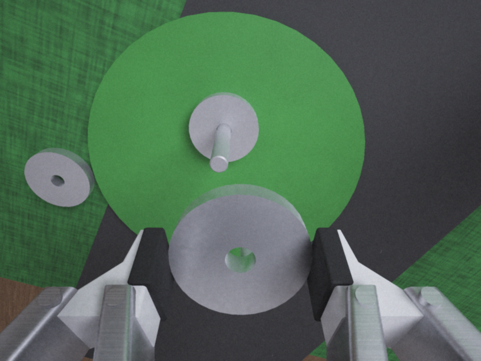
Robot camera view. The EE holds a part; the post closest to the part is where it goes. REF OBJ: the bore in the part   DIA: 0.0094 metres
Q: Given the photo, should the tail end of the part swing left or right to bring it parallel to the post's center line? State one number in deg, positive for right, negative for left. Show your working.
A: Leading end at (240, 244)
10 mm back along its center line: (240, 264)
If it were straight, that would be at (240, 267)
The difference has a component of 0.6 px left
At about 3.34 px/mm, that's 0.6 / 3.34 = 0.2 mm
Its tail end leans asin(0.2 / 10) = 1° that way, so its leading end points right
Final answer: 1

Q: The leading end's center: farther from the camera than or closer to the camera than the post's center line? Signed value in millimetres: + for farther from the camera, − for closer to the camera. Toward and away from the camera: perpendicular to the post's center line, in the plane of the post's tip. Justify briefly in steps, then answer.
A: Leading end at (240, 244), post at (218, 164)
Gap along the axis ≈ 50.6 mm
Pushed straight on, it lands at (240, 173)
Its miss has a component of 6.9 px farther from the camera
Scale that way ≈ 1.86 px/mm
Offset = 6.9 / 1.86 = 3.7 mm
Final answer: 3.7

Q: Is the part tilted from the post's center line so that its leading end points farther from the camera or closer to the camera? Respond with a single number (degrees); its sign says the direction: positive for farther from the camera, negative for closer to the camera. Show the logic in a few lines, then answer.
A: Leading end at (240, 244)
10 mm back along its center line: (240, 264)
If it were straight, that would be at (240, 267)
The difference has a component of 3.2 px closer to the camera
At about 2.45 px/mm, that's 3.2 / 2.45 = 1.3 mm
Its tail end leans asin(1.3 / 10) = 7° that way, so its leading end points farther from the camera
Final answer: 7

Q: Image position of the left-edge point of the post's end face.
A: (210, 164)

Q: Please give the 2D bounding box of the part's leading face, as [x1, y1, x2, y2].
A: [174, 183, 306, 296]

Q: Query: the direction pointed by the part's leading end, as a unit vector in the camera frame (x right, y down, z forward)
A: [0.01, -0.37, 0.93]

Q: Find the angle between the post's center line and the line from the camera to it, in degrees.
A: 26

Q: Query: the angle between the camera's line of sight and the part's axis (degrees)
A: 34
